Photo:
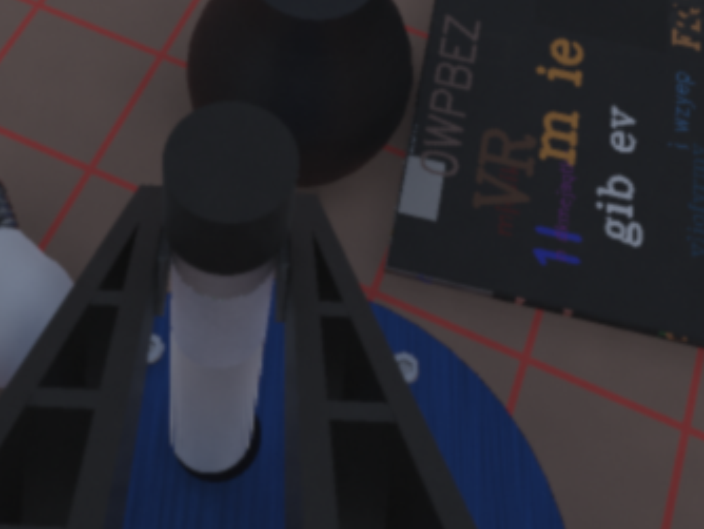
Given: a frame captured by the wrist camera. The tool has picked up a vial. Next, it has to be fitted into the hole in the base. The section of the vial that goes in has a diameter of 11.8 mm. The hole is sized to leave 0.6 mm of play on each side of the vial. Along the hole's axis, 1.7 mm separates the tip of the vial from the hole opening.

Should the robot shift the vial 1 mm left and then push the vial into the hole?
No. That move goes the wrong way. Shift the vial 1 mm right. Then push it straight in.
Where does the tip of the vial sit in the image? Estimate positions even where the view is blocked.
(210, 431)
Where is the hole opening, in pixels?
(216, 435)
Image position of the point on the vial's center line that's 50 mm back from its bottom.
(222, 272)
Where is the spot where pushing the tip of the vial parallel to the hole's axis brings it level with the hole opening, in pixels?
(210, 436)
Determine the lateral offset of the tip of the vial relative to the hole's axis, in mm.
1 mm
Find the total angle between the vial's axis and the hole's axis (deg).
0°
